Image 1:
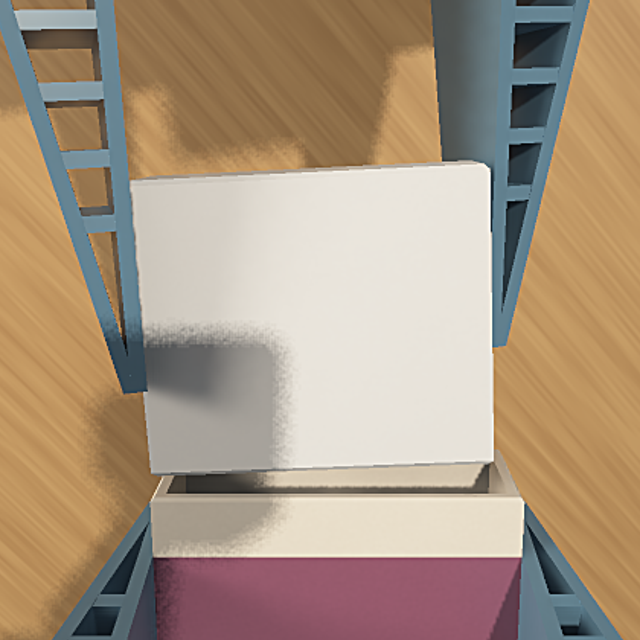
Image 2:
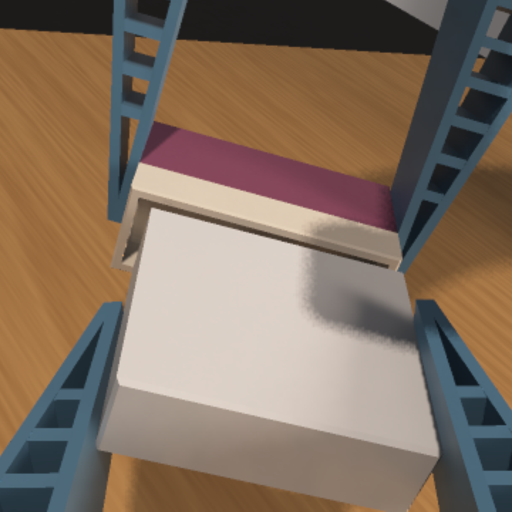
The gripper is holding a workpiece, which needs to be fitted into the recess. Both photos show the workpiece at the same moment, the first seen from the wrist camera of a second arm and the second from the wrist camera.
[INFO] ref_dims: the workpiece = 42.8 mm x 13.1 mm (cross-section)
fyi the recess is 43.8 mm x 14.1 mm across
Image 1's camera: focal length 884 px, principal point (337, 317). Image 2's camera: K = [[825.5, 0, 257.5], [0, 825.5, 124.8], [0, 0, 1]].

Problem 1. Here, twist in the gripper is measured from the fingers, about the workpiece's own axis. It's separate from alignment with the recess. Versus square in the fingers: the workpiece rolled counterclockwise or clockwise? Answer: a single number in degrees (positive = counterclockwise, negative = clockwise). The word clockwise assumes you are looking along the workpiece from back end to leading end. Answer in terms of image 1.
-18
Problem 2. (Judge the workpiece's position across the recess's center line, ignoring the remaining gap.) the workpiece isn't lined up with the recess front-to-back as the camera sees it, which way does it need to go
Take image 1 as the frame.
back, away from the camera
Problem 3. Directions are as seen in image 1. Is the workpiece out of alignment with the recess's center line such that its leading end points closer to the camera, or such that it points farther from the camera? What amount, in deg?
1 degree closer
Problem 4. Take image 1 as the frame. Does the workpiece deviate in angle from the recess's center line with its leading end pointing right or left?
right
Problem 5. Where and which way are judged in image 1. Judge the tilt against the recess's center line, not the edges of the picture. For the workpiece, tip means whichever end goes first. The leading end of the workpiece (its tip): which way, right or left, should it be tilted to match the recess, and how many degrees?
Left, 3°
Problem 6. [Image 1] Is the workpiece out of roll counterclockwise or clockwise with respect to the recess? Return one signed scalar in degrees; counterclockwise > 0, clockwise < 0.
-1
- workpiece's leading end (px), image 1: (323, 453)
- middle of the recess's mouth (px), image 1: (337, 471)
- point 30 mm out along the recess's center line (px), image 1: (337, 252)
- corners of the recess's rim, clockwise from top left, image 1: (184, 452), (490, 452), (508, 493), (166, 493)
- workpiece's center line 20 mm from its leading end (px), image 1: (315, 304)
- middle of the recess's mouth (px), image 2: (254, 264)
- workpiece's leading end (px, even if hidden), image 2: (267, 269)
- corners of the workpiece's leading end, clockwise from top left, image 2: (154, 209), (397, 272), (371, 324), (137, 265)
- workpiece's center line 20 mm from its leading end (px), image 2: (268, 356)
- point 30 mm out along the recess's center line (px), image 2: (243, 395)
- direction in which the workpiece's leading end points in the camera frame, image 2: [0.00, -0.48, 0.88]
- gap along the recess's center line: 3.7 mm
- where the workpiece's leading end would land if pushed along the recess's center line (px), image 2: (268, 255)
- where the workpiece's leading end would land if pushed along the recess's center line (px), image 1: (323, 479)
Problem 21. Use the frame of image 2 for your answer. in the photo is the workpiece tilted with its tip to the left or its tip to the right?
left
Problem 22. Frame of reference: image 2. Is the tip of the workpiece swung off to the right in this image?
No.
